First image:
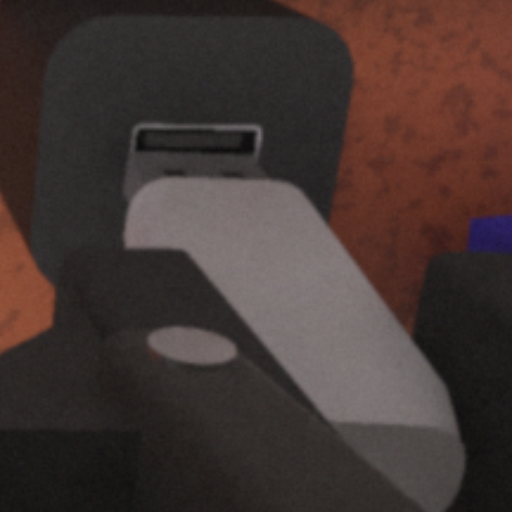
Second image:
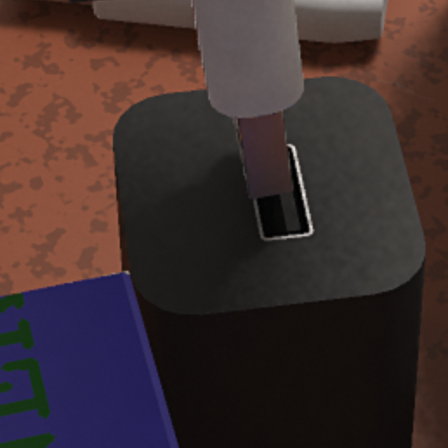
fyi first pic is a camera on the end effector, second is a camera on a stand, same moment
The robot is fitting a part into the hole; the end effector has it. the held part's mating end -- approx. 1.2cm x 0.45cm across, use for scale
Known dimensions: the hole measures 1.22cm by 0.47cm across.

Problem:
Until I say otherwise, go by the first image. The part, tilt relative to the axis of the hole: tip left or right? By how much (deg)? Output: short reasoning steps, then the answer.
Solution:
Tip at (187, 173)
30 mm back along its center line: (267, 321)
If it were straight, that would be at (305, 291)
The difference has a component of 31.7 px left
At about 13.15 px/mm, that's 31.7 / 13.15 = 2.4 mm
Its rear end leans asin(2.4 / 30) = 5° that way, so its tip points right
Answer: right, 5°
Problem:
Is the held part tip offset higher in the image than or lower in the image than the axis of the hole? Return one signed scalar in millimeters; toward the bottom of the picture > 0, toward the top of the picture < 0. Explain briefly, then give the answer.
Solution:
Tip at (187, 173), hole at (194, 151)
Gap along the axis ≈ 3.6 mm
Pushed straight in, it lands at (176, 163)
Its miss has a component of 12.1 px toward the bottom of the picture
Scale that way ≈ 9.6 px/mm
Offset = 12.1 / 9.6 = 1.3 mm
Answer: +1.3
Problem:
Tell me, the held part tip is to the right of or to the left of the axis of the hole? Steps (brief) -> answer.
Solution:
Tip at (187, 173), hole at (194, 151)
Gap along the axis ≈ 3.6 mm
Pushed straight in, it lands at (176, 163)
Its miss has a component of 16.2 px left
Scale that way ≈ 9.92 px/mm
Offset = 16.2 / 9.92 = 1.6 mm
Answer: left
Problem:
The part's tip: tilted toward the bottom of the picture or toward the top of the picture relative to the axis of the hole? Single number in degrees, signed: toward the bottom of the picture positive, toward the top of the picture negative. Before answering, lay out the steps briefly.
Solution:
Tip at (187, 173)
30 mm back along its center line: (267, 321)
If it were straight, that would be at (305, 291)
The difference has a component of 31.8 px toward the bottom of the picture
At about 12.21 px/mm, that's 31.8 / 12.21 = 2.6 mm
Its rear end leans asin(2.6 / 30) = 5° that way, so its tip points toward the top of the picture
Answer: -5
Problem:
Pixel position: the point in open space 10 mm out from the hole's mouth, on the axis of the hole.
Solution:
(227, 181)
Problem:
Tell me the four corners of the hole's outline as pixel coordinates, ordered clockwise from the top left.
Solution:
(136, 127), (258, 128), (251, 174), (131, 172)
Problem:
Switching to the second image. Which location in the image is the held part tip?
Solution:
(263, 157)
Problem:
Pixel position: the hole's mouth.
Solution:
(278, 191)
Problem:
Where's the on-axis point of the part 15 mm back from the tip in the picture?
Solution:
(247, 43)
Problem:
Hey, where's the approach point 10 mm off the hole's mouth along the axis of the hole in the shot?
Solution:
(278, 122)
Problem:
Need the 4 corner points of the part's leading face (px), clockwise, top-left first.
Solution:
(233, 122), (276, 114), (294, 193), (249, 201)
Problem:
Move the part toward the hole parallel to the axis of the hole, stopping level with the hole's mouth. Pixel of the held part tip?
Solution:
(263, 181)
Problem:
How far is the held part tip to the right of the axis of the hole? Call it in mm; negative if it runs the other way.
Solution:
-1.5
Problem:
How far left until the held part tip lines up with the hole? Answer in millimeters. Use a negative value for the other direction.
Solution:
-1.5
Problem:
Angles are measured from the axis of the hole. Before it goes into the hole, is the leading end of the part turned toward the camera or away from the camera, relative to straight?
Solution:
toward
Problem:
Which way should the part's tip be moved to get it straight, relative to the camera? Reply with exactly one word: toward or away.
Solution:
away
